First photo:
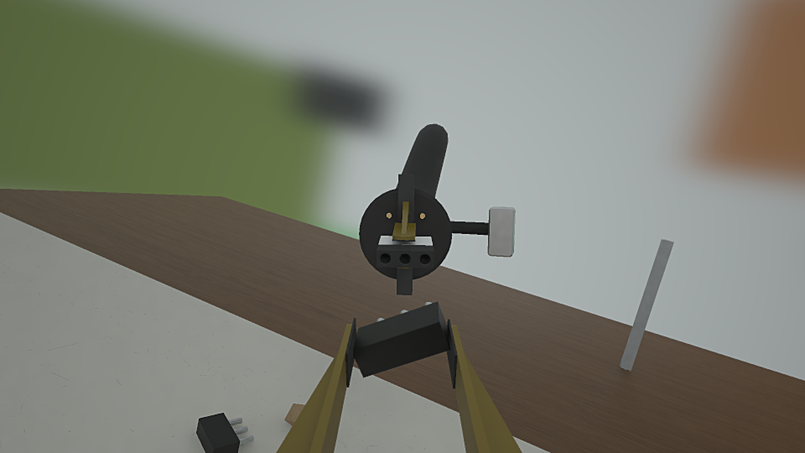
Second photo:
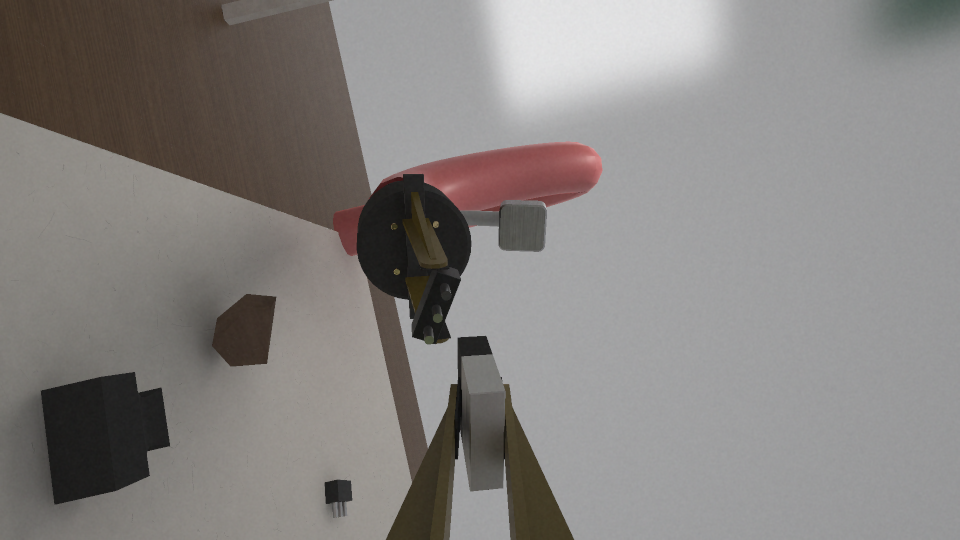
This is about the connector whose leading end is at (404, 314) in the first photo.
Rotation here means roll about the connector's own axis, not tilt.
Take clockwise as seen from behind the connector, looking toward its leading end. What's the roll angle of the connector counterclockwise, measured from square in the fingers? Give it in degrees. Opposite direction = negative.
+22
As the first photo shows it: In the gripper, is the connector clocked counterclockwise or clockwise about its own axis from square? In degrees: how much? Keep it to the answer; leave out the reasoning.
counterclockwise, 22°
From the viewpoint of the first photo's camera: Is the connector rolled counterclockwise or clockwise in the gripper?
counterclockwise
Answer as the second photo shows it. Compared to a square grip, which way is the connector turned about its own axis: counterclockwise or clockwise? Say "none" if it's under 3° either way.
clockwise
